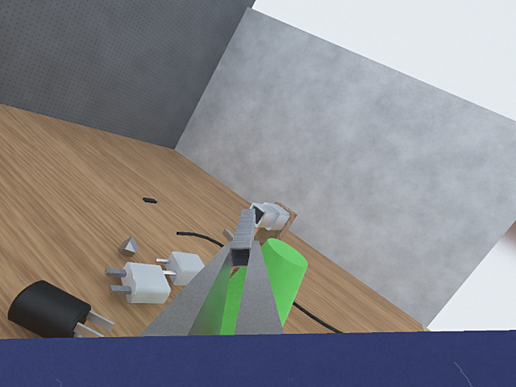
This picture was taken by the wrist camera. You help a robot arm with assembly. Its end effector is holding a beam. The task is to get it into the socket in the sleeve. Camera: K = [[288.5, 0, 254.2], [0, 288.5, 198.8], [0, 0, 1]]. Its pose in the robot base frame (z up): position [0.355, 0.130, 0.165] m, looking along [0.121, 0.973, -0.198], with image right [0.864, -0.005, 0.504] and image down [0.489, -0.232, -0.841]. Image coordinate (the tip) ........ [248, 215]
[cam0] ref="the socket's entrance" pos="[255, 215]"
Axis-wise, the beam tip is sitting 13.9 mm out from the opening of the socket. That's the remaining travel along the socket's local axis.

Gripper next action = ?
Swing the beam's rear end 15° toward the top of the picture and 30° away from the viewer, pivoting on its tip. Twist it 33° clockwise, as seen from its rear end. Shift the beam 0.5 mm toward the top of the picture and 2.5 mm away from the viewer. Then slide it straight in.

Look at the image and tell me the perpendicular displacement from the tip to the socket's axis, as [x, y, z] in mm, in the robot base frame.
[-2.0, 1.4, -0.7]

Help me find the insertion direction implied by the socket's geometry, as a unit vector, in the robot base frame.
[0.58, 0.82, 0.00]

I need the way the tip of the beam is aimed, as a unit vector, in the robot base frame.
[0.05, 1.00, -0.01]

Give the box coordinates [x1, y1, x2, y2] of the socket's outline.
[247, 205, 263, 224]

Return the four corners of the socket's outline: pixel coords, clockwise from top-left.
[253, 205], [263, 213], [256, 224], [247, 216]

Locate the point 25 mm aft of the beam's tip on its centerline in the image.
[247, 224]

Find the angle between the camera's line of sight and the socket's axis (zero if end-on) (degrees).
30

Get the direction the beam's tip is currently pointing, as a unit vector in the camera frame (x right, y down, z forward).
[0.03, -0.20, 0.98]

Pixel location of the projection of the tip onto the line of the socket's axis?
[246, 214]

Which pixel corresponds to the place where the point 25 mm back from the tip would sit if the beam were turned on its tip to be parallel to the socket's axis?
[230, 213]

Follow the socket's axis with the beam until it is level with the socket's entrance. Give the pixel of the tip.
[257, 215]
